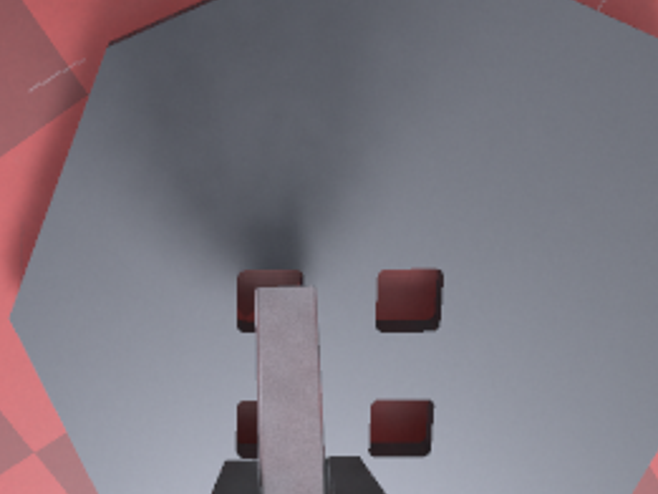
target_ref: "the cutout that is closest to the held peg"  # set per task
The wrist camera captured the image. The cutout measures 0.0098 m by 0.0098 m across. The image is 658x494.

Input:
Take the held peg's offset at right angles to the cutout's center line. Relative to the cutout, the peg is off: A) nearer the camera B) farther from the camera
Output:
A
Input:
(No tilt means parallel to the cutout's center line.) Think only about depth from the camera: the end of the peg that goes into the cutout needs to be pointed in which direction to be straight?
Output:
Away from the camera
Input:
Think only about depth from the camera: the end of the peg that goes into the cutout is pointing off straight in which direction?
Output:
Toward the camera
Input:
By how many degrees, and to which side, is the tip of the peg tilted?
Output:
6° to the right
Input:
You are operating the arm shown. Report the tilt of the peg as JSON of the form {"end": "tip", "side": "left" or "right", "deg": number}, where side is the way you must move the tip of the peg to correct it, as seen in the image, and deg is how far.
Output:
{"end": "tip", "side": "left", "deg": 6}
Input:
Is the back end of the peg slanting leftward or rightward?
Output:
It slants leftward.
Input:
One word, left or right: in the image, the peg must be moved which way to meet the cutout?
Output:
left
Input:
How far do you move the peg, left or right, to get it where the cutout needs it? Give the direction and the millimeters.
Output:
2 mm left
